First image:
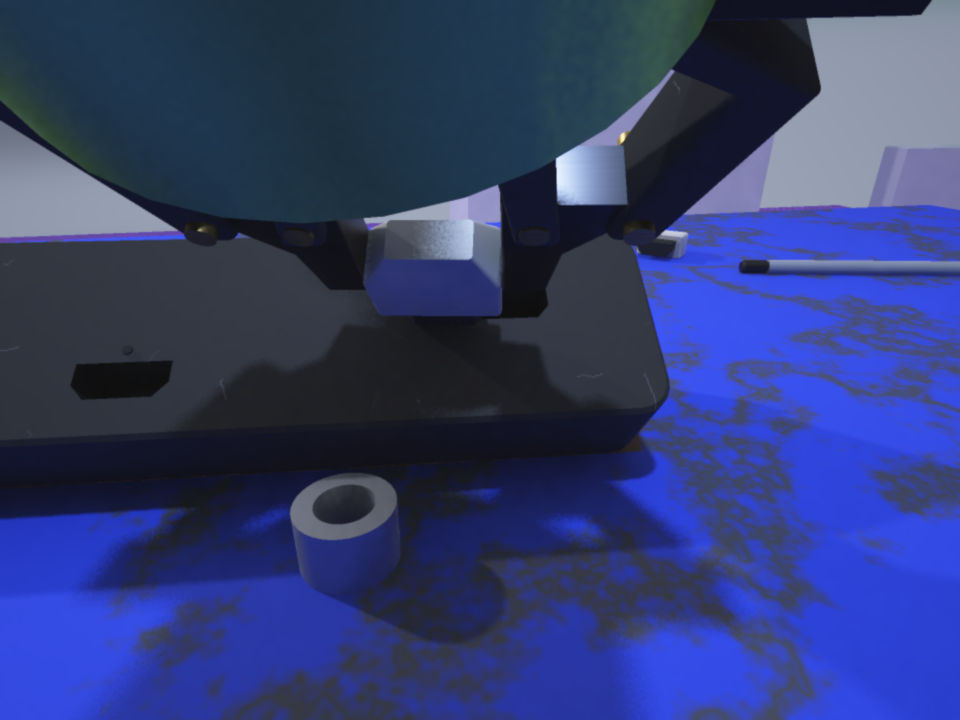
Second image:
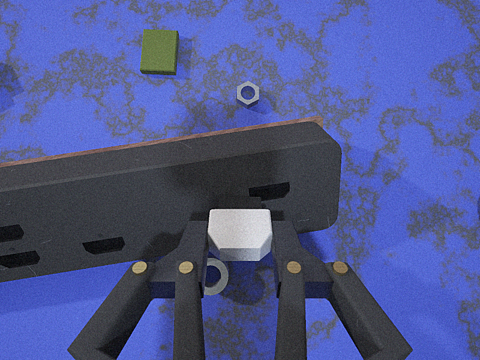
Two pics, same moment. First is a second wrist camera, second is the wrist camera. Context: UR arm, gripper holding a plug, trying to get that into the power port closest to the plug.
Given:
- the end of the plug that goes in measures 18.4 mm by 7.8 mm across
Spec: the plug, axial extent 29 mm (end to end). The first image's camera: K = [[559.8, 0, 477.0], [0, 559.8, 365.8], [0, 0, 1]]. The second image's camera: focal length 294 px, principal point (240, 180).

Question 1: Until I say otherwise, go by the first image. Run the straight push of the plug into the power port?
No. Swing the plug's tail end 6° to the right and 10° further from the camera, pivoting on its tip. Turn it 6° anticlockwise, as seen from its tail end. Move the plug 13.5 mm to the right and 4.4 mm further from the camera. Then push it straight in.
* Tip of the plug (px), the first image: (446, 309)
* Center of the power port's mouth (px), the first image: (507, 303)
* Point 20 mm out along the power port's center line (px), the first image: (518, 245)
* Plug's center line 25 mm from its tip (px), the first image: (431, 250)
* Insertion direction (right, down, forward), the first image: [-0.06, 0.47, 0.88]
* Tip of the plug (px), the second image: (239, 202)
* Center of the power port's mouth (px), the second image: (269, 192)
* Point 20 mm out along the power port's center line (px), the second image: (279, 219)
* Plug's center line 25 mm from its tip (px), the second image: (239, 247)
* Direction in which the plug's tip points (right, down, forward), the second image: [0.00, -0.62, 0.78]
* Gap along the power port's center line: 1.4 mm
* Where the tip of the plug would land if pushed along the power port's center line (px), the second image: (239, 201)
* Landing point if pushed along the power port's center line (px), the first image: (445, 312)
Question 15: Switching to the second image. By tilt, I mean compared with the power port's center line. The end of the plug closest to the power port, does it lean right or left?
It leans right.
